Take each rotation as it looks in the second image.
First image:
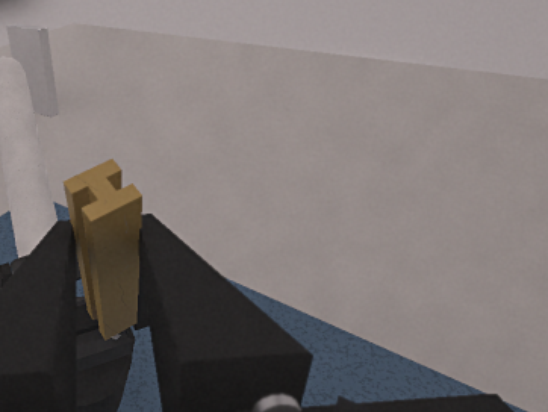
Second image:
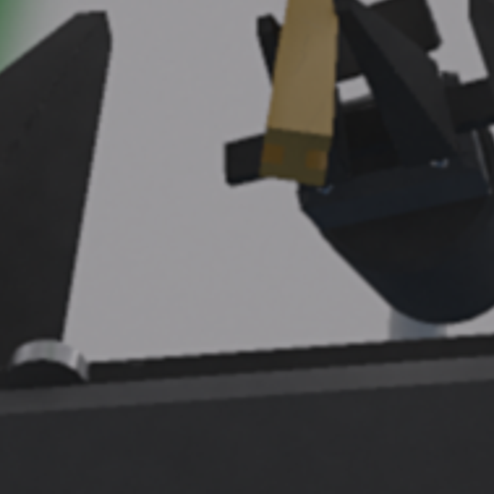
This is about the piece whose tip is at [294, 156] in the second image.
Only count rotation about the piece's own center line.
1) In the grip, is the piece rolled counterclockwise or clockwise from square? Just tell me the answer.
Clockwise
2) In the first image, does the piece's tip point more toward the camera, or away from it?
Away
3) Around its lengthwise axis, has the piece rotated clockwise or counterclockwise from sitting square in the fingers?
Clockwise
